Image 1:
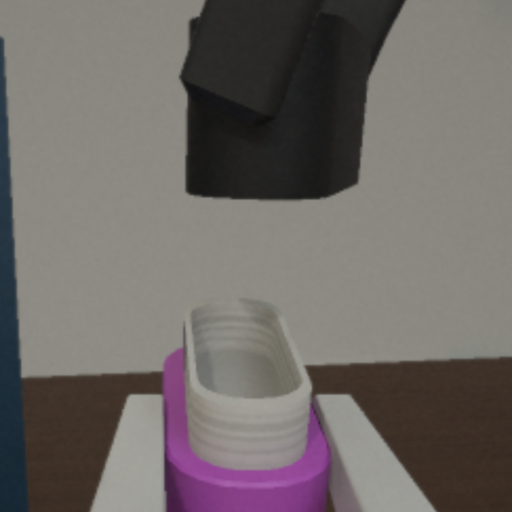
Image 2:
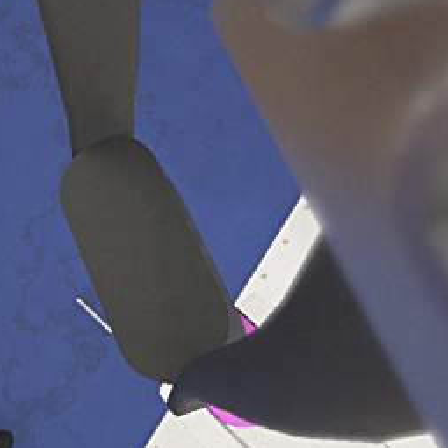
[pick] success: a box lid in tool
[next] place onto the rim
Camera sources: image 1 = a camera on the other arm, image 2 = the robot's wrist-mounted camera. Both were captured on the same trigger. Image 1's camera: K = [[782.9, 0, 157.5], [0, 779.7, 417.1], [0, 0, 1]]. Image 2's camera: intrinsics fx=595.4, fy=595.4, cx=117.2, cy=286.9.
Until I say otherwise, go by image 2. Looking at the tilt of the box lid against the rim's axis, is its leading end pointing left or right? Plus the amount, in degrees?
5° right

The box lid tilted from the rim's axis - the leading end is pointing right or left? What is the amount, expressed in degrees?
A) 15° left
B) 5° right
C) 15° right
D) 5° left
B

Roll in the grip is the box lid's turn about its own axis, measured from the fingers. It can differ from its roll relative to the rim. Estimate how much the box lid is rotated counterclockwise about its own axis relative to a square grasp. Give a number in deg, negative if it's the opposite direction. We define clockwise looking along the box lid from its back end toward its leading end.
+2

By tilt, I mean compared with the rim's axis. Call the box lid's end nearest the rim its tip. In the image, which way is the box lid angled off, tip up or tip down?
Tip down

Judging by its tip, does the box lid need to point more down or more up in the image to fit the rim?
up

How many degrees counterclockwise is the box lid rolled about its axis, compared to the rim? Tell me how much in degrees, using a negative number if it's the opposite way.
-20

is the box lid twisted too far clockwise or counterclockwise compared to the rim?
clockwise

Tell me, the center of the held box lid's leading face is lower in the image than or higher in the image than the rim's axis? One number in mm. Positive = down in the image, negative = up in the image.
-12.7

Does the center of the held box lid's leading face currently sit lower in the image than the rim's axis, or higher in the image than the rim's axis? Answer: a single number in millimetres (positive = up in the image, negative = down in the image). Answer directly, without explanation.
+12.7
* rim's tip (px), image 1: (240, 343)
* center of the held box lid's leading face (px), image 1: (280, 188)
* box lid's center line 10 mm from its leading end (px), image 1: (284, 124)
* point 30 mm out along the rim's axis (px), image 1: (250, 158)
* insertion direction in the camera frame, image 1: [0.00, 0.89, 0.46]
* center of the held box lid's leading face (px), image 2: (168, 278)
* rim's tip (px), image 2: (198, 338)
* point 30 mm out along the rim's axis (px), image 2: (179, 332)
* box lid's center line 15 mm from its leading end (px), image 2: (150, 262)
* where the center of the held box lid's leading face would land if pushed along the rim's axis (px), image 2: (184, 290)
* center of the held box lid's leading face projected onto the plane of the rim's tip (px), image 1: (270, 320)

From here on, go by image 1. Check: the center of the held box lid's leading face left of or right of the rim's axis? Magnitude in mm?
5.0 mm right

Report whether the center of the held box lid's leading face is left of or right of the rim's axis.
right

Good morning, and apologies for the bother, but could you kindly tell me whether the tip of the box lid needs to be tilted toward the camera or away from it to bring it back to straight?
Away

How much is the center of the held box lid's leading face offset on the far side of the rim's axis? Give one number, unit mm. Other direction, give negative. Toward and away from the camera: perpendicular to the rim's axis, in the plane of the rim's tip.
+12.2

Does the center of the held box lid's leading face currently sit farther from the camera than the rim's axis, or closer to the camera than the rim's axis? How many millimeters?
12.2 mm farther
